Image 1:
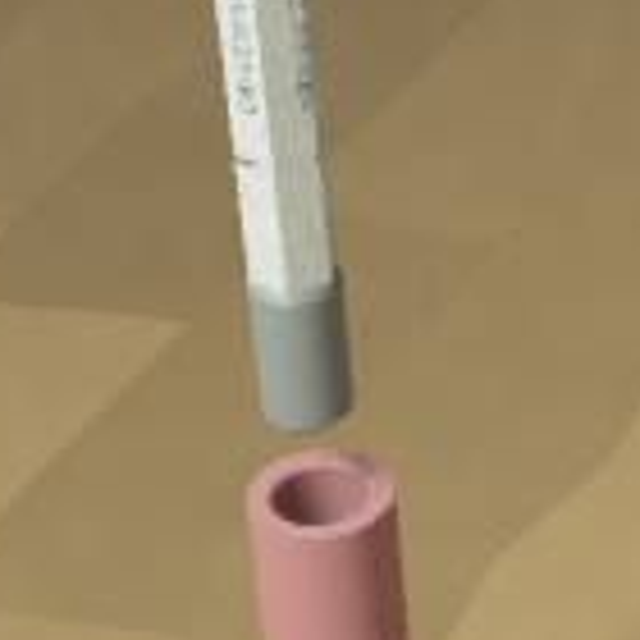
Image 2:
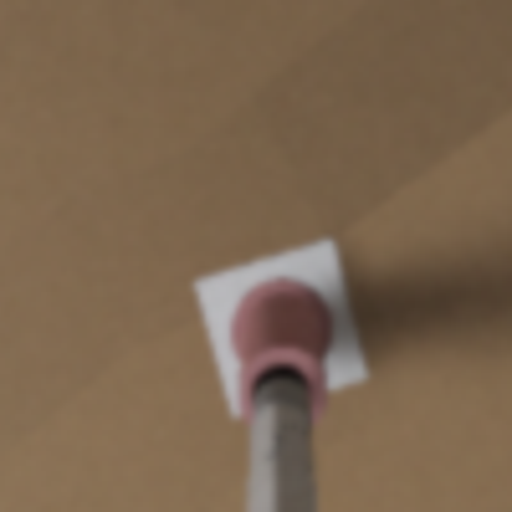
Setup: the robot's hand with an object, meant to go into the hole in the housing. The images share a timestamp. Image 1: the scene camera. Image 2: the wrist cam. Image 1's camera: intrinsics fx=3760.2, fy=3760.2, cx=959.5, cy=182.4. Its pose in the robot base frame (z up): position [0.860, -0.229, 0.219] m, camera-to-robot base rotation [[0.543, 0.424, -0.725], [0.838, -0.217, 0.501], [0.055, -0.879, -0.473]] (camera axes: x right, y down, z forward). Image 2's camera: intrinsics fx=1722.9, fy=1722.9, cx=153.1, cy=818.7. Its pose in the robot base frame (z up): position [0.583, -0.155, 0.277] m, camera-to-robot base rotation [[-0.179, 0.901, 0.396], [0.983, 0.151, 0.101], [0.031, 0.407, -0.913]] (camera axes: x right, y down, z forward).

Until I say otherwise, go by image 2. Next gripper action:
It's lined up and straight, so push it straight in.
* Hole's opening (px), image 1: (320, 493)
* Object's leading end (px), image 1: (309, 412)
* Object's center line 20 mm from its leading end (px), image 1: (286, 206)
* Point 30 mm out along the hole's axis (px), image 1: (286, 187)
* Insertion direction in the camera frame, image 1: [-0.01, 0.84, 0.55]
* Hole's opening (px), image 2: (282, 394)
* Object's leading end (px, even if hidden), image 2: (282, 406)
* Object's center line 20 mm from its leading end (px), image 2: (282, 443)
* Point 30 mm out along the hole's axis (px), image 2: (283, 448)
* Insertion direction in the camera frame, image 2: [0.06, -0.43, 0.90]
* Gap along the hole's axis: 8 mm
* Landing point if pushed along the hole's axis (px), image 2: (282, 392)
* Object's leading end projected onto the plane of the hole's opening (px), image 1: (318, 492)
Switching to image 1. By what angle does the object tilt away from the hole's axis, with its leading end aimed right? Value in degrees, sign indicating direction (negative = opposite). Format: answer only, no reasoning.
0
